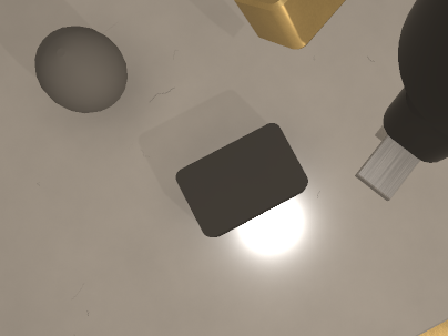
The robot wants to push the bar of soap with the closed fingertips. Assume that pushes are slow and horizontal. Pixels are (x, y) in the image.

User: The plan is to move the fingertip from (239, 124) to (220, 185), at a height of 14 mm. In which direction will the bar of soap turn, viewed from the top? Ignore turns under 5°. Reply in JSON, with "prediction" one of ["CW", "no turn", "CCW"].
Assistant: {"prediction": "CCW"}
